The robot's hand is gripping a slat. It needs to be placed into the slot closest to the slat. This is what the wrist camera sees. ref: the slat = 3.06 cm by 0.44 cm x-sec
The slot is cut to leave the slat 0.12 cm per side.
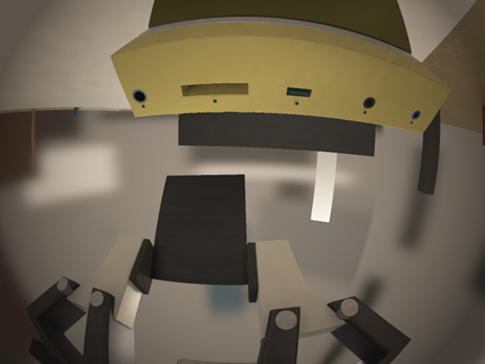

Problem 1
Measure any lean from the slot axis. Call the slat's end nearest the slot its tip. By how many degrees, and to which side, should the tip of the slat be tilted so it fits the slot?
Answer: 2.9° to the right
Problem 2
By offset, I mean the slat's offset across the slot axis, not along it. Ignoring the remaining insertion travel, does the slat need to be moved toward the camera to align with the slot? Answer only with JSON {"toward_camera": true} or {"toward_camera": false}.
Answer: {"toward_camera": true}
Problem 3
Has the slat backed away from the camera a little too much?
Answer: Yes
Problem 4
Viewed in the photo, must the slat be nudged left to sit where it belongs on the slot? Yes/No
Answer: Yes
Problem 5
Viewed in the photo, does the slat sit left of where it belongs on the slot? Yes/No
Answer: No
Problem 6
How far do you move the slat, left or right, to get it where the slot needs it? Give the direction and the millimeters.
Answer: 4.8 mm left
